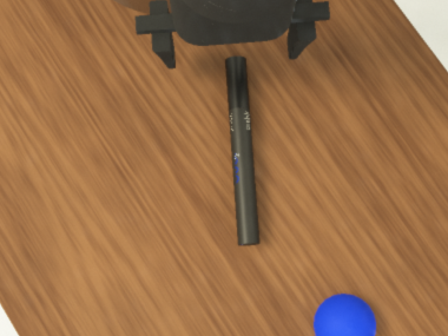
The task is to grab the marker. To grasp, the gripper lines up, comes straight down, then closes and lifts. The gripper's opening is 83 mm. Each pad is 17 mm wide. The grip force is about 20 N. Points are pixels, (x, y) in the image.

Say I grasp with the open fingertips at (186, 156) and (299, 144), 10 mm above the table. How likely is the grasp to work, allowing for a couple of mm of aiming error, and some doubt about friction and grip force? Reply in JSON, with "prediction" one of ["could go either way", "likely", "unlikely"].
{"prediction": "could go either way"}
